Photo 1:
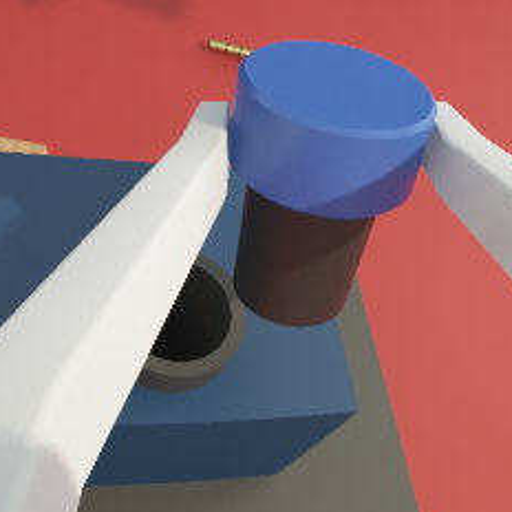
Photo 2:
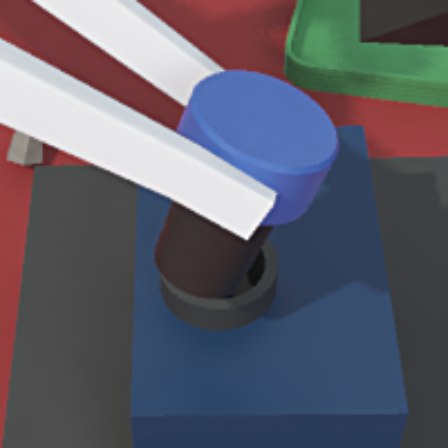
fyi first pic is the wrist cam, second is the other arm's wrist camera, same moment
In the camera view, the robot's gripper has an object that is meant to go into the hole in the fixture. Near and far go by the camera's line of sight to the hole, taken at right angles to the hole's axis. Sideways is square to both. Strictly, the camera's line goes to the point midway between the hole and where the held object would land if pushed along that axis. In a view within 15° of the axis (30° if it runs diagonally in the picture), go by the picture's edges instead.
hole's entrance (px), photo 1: [175, 308]
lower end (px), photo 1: [289, 286]
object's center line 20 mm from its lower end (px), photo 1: [310, 205]
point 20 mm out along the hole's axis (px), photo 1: [199, 261]
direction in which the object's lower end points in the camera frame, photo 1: [-0.16, 0.86, 0.48]
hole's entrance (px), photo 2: [218, 262]
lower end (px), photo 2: [198, 264]
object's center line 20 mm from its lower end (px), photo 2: [226, 204]
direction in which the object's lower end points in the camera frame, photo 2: [-0.28, 0.64, 0.71]
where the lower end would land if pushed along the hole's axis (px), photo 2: [198, 315]
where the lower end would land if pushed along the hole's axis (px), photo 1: [257, 330]
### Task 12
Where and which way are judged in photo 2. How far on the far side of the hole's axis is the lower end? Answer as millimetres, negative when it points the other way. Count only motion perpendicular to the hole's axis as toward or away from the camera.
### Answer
-18.0
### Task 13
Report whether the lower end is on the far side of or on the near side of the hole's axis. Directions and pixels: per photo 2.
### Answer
near side
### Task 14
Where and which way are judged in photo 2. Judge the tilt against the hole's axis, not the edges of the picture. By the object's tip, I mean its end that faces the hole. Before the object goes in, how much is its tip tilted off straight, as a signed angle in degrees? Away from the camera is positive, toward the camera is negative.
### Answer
-6°
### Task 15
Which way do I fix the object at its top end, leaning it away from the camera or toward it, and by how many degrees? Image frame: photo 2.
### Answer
Toward the camera, 6°
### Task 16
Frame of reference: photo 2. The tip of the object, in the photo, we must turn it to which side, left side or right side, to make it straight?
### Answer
right
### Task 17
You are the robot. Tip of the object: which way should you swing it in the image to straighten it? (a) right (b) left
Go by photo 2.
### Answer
a
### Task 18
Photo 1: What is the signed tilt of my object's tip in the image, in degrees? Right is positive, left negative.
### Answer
16°
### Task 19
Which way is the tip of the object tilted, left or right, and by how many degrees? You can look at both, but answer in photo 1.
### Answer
Right, 16 degrees
